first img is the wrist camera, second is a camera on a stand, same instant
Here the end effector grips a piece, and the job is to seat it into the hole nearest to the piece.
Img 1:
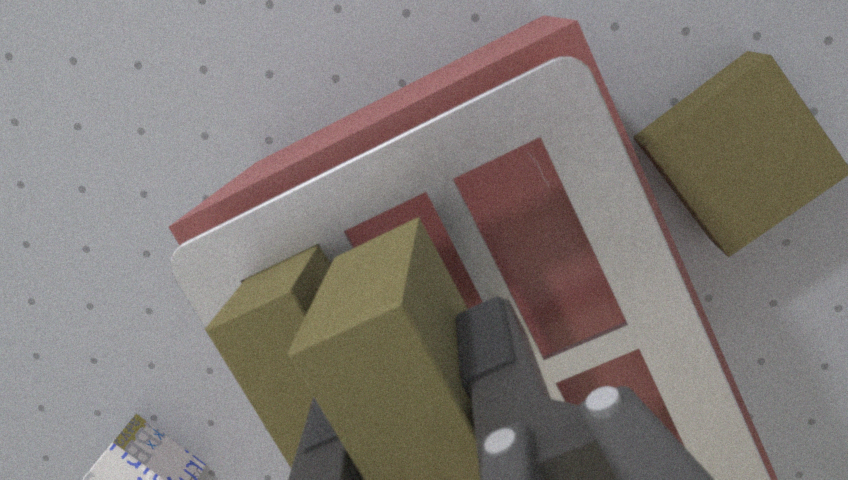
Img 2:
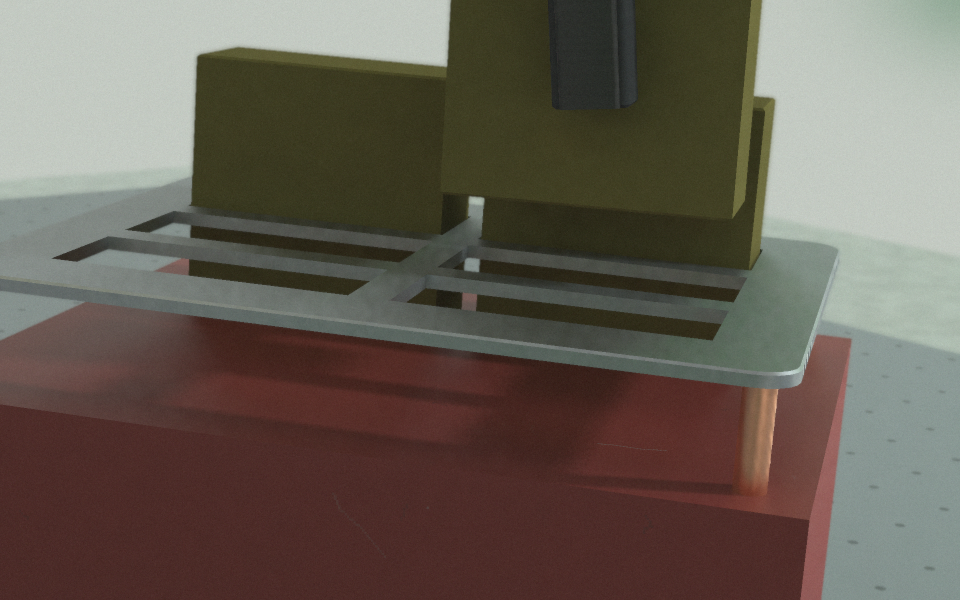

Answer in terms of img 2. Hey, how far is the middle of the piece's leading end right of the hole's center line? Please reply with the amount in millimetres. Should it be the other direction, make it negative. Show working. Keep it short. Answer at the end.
Leading end at [594, 198], hole at [594, 272]
Gap along the axis ≈ 12.2 mm
Pushed straight in, it lands at [588, 270]
Its miss has a component of 6.5 px left
Scale that way ≈ 5.97 px/mm
Offset = 6.5 / 5.97 = 1.1 mm
Answer: -1.1
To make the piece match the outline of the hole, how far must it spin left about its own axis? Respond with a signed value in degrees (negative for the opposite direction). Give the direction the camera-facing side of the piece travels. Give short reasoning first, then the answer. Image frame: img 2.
Across its leading end, its midline runs from [457, 185] to [735, 212]
Matched to the hole, that would run from [458, 185] to [735, 212]
So it's rolled about 0°
Answer: 0
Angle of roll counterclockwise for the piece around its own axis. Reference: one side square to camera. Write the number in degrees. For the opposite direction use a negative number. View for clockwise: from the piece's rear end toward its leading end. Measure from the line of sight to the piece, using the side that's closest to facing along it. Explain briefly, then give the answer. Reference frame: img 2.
Across its leading end, its midline runs from [457, 185] to [735, 212]
Square to the camera, that would run from [454, 189] to [736, 208]
So it's rolled about 9° clockwise
Answer: -9
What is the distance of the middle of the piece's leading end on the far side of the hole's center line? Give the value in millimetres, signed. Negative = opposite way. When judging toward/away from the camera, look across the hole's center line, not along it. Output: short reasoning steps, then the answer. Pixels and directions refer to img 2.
Img 2: leading end at [594, 198], hole at [594, 272]
Img 1: leading end at [428, 330], hole at [432, 302]
Let g be the gap along the axis, d the offset away from img 2's camera, and s the offset to the right in img 2
s ≈ -1.1 mm
In img 2 it looks 12.2 mm out along the axis: 0.98 g + 0.2 d = 12.2
In img 1 it looks -0.3 mm across the axis (right is positive): -0.74 d - 0.68 s = -0.3
Solving: g = 12.2 mm, d = 1.4 mm
Answer: 1.4
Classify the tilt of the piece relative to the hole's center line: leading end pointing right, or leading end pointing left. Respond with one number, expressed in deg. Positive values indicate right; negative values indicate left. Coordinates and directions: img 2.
1
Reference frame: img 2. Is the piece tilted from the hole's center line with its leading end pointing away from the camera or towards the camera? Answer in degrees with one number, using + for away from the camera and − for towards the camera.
0
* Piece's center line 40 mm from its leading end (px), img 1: [417, 428]
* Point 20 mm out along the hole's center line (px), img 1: [428, 338]
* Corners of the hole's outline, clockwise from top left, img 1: [343, 231], [426, 191], [518, 371], [438, 404]
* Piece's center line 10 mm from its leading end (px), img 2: [598, 139]
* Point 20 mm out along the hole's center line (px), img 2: [604, 154]
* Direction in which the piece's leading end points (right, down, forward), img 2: [-0.06, 0.97, 0.22]
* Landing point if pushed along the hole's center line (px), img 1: [430, 309]
